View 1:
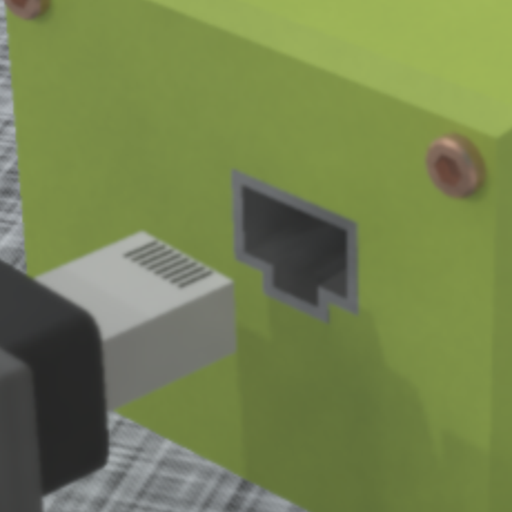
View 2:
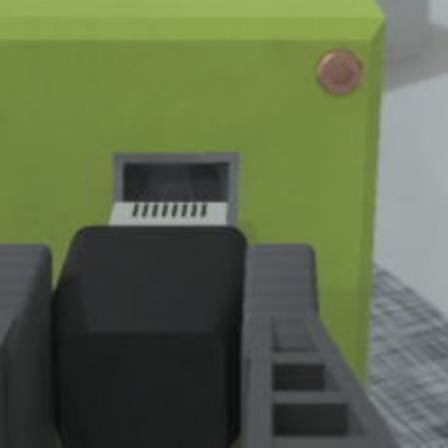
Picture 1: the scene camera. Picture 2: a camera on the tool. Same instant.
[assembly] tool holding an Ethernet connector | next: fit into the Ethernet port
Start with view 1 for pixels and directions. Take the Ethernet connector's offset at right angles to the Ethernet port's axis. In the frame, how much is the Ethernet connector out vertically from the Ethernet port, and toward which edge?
1.0 mm, toward the top edge
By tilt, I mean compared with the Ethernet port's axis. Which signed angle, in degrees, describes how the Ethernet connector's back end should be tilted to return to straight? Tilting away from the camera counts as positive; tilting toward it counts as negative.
-4°
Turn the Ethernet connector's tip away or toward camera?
away
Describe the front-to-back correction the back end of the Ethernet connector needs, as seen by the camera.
Leaning toward the camera
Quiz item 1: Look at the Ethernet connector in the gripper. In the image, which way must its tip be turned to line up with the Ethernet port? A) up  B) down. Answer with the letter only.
A
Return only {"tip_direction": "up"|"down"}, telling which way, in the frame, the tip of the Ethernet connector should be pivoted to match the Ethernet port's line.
{"tip_direction": "up"}
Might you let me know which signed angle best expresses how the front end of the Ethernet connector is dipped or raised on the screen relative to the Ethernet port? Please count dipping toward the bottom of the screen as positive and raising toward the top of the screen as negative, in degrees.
+5°
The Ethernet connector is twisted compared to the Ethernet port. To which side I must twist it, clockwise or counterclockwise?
Clockwise
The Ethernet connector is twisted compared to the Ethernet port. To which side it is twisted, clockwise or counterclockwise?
Counterclockwise
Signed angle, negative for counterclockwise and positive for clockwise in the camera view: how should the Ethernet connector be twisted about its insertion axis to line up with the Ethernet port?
2°
